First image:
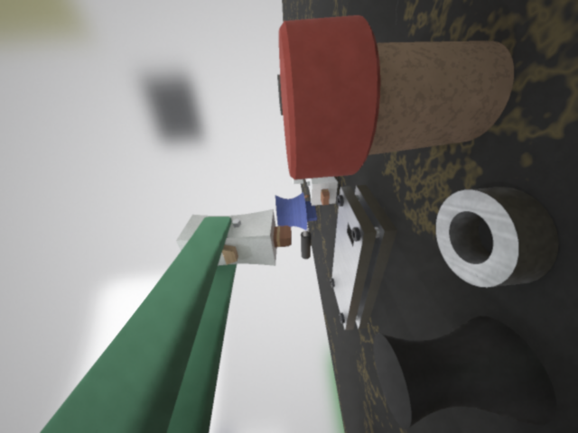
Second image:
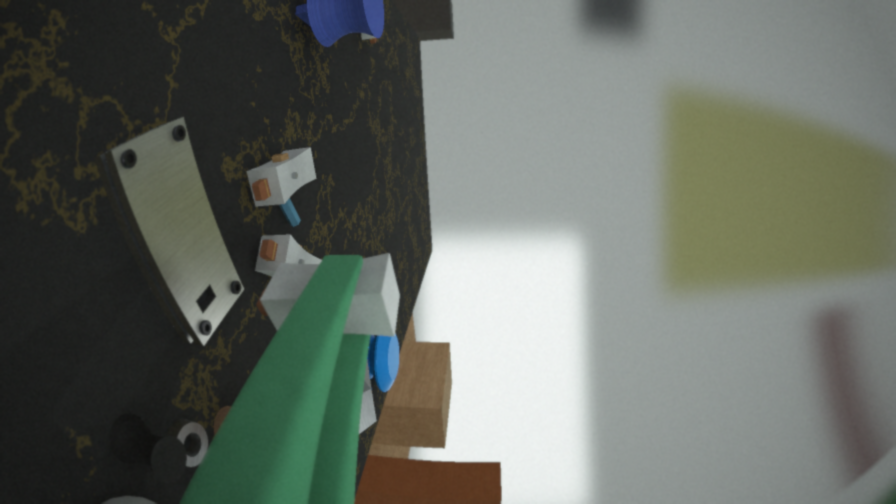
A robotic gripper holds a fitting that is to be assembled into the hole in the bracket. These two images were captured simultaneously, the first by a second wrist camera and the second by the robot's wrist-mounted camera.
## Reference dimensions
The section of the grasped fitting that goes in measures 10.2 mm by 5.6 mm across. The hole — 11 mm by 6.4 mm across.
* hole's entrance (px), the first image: (350, 234)
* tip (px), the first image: (291, 235)
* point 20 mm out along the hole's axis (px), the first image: (311, 238)
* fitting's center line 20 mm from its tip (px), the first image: (252, 238)
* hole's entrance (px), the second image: (206, 298)
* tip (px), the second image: (262, 301)
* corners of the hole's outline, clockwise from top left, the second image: (209, 284), (215, 296), (202, 313), (196, 301)
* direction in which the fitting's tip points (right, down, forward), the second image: [-1.00, 0.09, 0.04]
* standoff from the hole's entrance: 30 mm
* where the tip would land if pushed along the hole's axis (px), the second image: (209, 298)
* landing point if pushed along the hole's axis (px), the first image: (349, 230)
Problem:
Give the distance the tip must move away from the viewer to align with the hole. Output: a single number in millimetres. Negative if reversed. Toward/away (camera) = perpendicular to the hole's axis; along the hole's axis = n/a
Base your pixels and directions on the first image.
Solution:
-1
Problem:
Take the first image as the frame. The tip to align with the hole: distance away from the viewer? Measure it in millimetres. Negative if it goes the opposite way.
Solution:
-1
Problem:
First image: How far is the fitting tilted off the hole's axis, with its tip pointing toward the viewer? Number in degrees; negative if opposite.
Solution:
5
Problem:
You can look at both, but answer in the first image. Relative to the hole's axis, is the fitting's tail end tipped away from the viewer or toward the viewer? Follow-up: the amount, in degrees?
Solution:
5° away
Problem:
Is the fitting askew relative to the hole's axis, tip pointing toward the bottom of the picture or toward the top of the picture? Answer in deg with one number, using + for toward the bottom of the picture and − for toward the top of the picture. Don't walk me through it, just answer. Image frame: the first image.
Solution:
2
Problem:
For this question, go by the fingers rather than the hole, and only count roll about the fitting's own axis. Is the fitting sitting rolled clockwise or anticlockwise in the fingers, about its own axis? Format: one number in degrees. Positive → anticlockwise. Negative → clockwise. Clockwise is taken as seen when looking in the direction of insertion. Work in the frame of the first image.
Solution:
0
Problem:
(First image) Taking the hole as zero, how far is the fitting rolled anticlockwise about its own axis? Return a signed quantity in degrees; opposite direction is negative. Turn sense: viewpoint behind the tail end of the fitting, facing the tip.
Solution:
2
